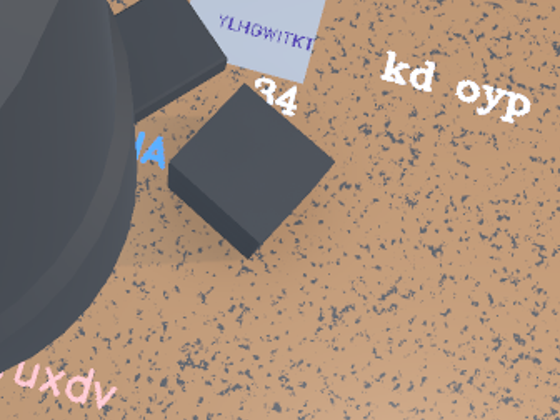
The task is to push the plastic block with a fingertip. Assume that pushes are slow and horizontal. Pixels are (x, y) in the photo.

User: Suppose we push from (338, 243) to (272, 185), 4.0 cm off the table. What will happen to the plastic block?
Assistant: It slides along with almost no turn.
